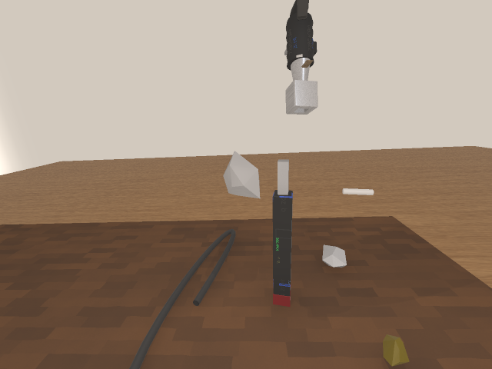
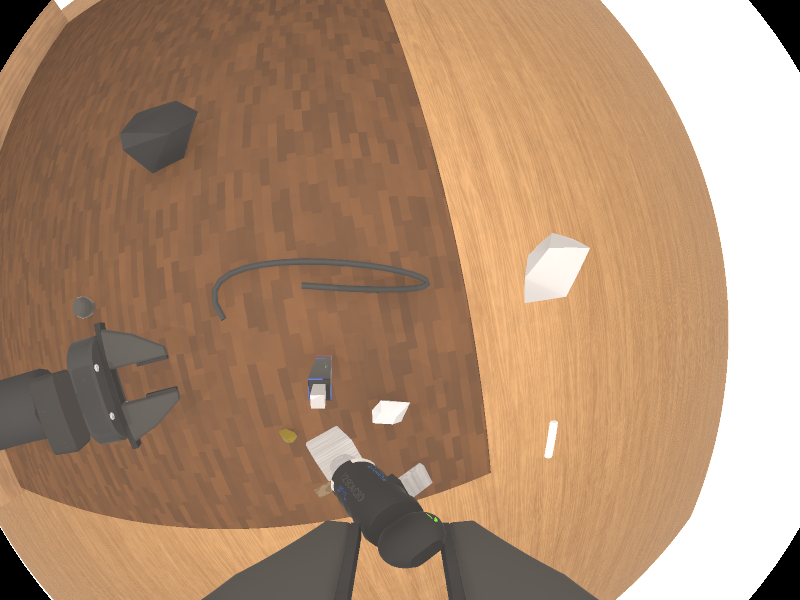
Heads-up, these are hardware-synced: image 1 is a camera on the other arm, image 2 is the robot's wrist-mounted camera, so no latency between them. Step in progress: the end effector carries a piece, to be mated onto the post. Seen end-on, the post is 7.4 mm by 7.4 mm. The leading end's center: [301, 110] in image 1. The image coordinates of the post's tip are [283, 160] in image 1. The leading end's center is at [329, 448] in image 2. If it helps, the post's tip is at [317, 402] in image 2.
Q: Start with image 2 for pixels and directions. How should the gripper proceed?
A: Tilt the piece's back end 16° left and 5° away from the camera, pivoting on its leading end. Twist it 23° clockwise, as seen from its back end. Move the piece 7.1 mm left and 10.1 mm toward the camera. Then slide it straight on.
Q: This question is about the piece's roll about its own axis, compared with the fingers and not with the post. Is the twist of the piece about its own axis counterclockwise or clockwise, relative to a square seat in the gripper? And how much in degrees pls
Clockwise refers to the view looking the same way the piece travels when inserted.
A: Counterclockwise, 25°
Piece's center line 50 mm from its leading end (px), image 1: [299, 33]
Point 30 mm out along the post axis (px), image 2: [314, 423]
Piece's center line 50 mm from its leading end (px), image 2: [384, 512]
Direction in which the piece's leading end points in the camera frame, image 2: [-0.50, 0.09, 0.86]
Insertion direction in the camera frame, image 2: [-0.23, 0.04, 0.97]
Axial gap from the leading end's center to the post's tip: 32.0 mm
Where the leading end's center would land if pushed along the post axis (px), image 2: [329, 421]
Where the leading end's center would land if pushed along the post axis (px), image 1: [299, 159]
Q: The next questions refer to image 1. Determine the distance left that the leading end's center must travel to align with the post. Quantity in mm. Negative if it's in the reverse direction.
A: 11.0
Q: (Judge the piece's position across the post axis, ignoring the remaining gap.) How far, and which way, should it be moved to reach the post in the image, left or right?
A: 11.0 mm left
